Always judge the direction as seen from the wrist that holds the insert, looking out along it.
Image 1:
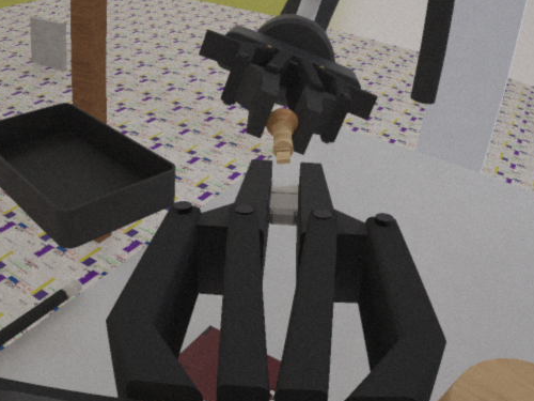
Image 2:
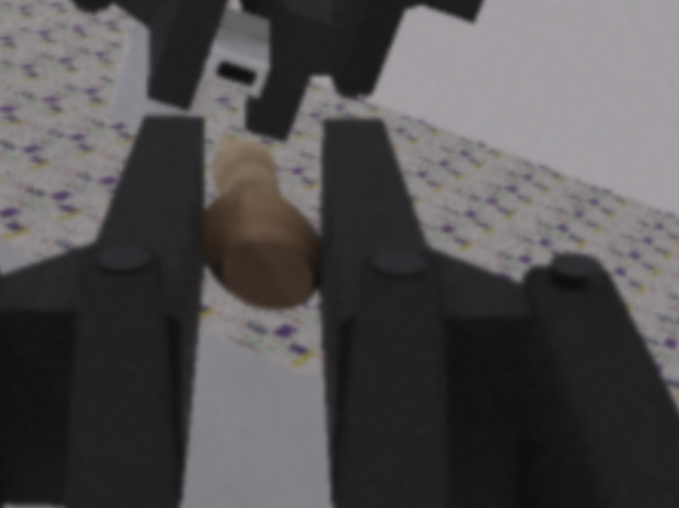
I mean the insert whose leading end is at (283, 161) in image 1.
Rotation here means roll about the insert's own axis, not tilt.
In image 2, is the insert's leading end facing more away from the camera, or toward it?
away

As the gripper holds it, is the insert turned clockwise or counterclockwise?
clockwise
